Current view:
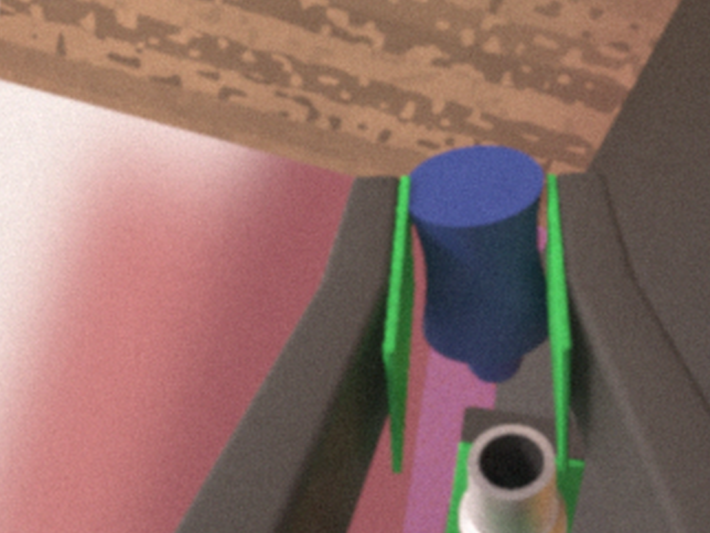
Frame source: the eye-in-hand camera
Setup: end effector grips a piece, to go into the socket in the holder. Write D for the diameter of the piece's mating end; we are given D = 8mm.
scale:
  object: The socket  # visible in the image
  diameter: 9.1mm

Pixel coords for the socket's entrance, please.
x=511, y=461

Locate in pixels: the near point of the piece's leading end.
x=496, y=383

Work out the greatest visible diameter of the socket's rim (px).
67 px

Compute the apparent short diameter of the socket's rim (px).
57 px

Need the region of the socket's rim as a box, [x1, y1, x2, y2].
[477, 433, 544, 490]

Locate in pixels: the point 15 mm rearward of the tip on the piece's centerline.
x=484, y=275

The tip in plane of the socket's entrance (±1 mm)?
No

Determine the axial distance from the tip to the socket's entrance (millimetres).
10.0 mm

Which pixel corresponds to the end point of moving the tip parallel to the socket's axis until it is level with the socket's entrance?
x=497, y=417

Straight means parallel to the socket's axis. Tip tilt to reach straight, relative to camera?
7° away from the camera.

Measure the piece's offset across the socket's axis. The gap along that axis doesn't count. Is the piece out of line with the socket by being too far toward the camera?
No

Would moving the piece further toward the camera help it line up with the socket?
Yes

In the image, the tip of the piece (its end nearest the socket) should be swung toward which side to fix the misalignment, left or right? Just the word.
left
